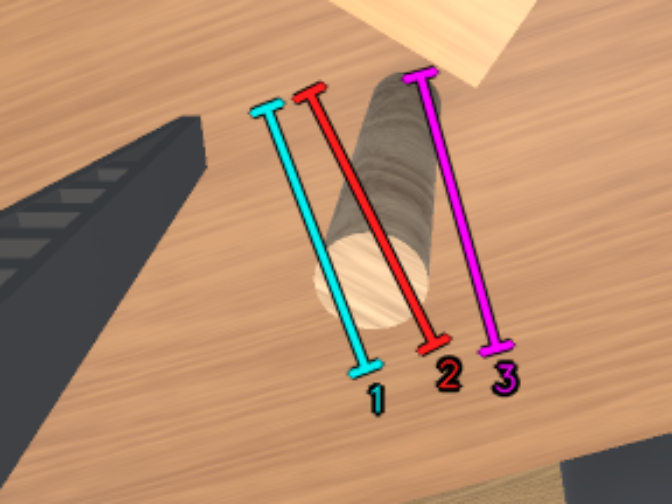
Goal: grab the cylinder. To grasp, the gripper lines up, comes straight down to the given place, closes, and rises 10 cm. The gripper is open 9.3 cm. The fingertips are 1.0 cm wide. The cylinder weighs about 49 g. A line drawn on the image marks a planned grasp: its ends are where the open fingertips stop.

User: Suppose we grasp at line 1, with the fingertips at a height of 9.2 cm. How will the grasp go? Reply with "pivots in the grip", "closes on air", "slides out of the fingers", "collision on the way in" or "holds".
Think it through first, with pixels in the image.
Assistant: Open fingertips: (266, 108) and (365, 368)
Way in: clear.
The fingers overlap it by 2.2 cm from their tips.
They meet a corner or a slope.
That's too steep for friction to hold.
Answer: slides out of the fingers
